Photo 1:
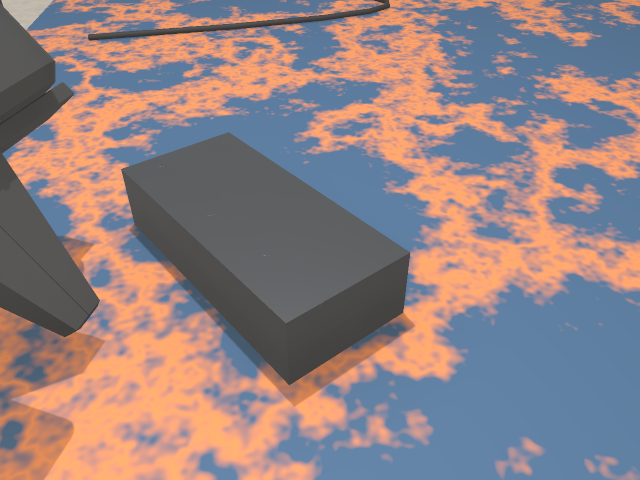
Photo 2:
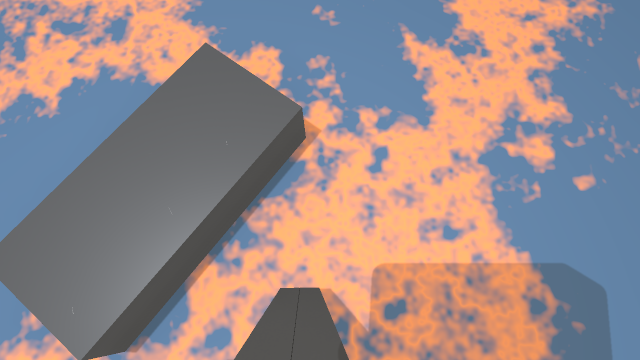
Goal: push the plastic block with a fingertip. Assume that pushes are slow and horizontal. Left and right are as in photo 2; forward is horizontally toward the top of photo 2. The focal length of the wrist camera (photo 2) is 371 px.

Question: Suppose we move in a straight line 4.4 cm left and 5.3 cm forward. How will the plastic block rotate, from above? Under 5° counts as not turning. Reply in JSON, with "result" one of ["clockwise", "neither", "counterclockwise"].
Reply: {"result": "counterclockwise"}

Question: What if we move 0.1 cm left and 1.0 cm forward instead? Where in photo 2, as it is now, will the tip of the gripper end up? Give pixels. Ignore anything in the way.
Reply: (298, 268)

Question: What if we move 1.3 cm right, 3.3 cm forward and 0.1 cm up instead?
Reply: (334, 208)
